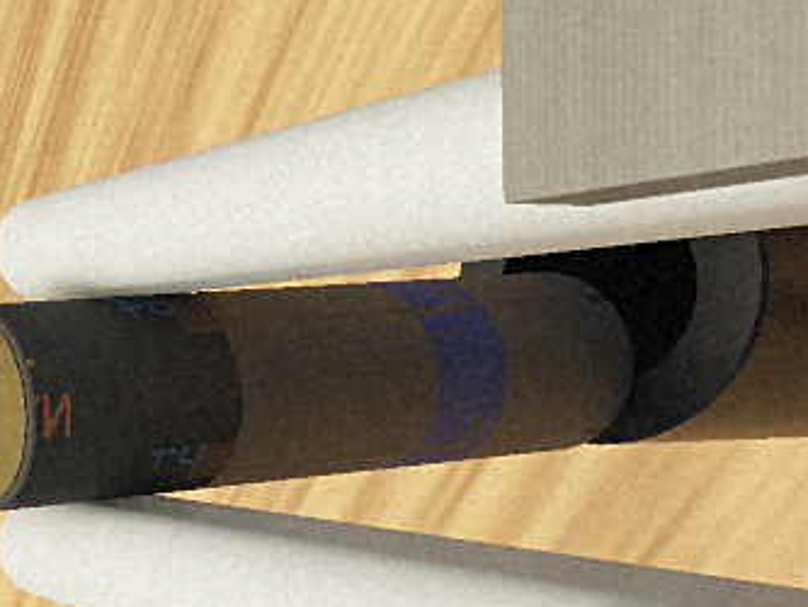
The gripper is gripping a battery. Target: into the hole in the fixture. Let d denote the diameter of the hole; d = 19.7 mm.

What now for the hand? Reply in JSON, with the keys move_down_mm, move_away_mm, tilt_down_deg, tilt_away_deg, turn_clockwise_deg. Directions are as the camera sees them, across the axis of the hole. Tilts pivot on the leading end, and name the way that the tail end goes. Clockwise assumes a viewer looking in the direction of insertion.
{"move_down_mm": -7.2, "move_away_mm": -4.0, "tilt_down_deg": -3, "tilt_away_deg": 0, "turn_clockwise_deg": 0}
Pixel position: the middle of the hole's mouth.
(590, 289)
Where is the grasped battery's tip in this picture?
(545, 361)
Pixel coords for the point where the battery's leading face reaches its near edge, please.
(636, 364)
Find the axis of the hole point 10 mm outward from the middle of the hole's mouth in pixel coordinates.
(512, 288)
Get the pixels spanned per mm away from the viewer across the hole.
10.0
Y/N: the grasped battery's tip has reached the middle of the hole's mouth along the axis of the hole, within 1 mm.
yes
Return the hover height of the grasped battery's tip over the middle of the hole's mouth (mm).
1 mm
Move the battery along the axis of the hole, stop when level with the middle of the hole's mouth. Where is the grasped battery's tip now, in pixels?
(549, 361)
